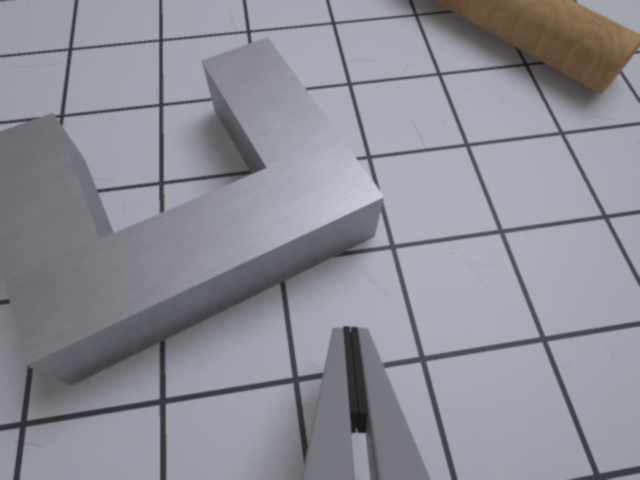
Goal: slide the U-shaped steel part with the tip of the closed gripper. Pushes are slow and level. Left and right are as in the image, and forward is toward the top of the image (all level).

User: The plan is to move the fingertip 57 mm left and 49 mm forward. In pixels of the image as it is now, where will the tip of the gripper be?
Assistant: (184, 198)

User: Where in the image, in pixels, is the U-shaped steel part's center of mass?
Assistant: (188, 206)

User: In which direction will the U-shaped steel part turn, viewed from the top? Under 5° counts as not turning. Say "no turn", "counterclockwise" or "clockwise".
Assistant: no turn

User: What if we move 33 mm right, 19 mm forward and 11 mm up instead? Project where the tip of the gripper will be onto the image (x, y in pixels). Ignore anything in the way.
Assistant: (459, 264)

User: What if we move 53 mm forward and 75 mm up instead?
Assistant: (364, 0)

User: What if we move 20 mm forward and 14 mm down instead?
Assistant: (345, 292)

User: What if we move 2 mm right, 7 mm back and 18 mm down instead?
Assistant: (352, 371)
